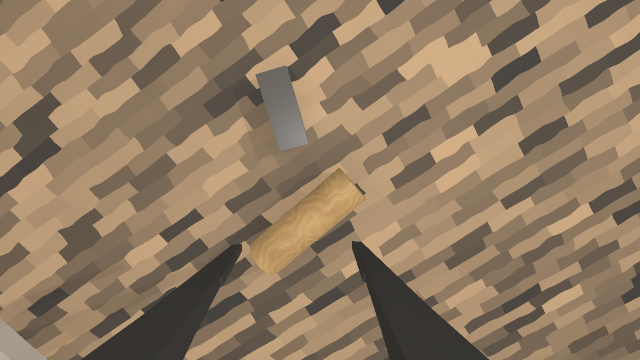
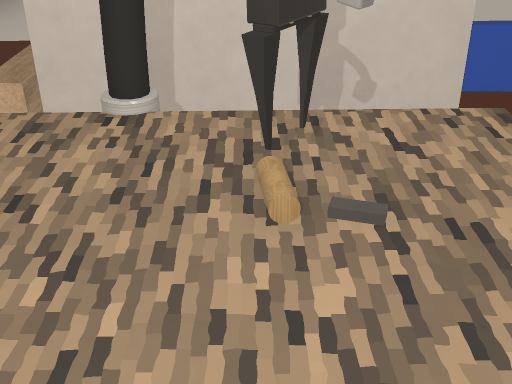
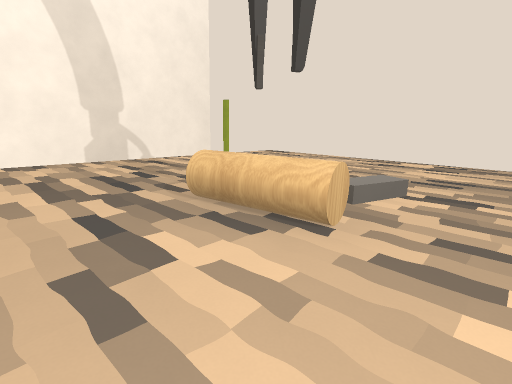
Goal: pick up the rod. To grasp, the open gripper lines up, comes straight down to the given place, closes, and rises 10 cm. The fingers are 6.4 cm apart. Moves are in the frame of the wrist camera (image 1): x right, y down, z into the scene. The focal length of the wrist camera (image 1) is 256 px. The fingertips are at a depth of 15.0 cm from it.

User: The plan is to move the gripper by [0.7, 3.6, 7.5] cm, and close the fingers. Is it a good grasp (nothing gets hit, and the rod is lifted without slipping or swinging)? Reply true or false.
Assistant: false

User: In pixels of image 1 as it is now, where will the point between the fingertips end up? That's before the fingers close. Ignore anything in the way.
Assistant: [312, 264]

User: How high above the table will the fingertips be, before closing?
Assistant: 0.9 cm

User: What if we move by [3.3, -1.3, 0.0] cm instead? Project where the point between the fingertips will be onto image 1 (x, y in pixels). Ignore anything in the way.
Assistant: [354, 223]

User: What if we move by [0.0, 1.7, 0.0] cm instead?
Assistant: [297, 274]

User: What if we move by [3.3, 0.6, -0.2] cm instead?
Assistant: [354, 256]

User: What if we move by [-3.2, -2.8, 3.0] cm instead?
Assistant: [255, 194]
